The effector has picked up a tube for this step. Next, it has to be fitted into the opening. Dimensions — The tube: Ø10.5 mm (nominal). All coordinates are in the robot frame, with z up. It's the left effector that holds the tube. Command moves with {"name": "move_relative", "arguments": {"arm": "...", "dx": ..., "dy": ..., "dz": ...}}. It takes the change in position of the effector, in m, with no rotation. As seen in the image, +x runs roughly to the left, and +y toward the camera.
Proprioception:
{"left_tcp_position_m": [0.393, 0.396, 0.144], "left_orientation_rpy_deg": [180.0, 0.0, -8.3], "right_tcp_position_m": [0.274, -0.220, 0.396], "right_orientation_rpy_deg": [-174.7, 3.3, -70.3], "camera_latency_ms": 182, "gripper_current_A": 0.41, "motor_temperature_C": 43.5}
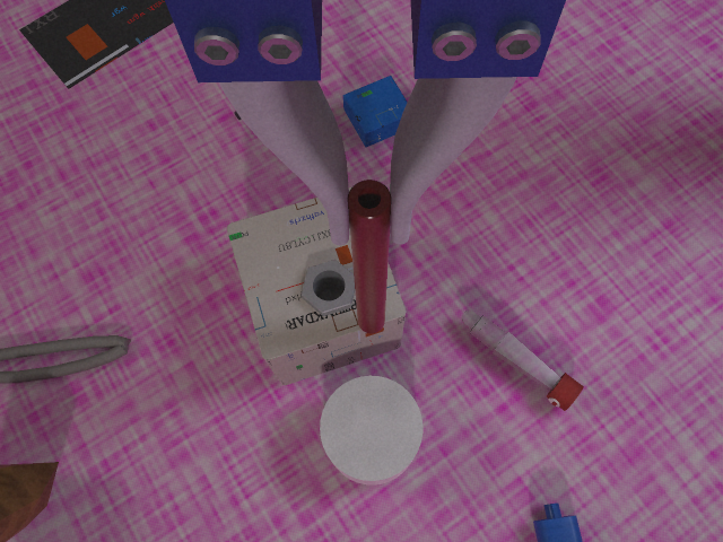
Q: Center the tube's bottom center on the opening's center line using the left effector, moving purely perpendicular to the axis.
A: {"name": "move_relative", "arguments": {"arm": "left", "dx": 0.014, "dy": -0.017, "dz": 0.000}}
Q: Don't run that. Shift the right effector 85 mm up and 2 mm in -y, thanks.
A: {"name": "move_relative", "arguments": {"arm": "right", "dx": 0.000, "dy": -0.002, "dz": 0.085}}
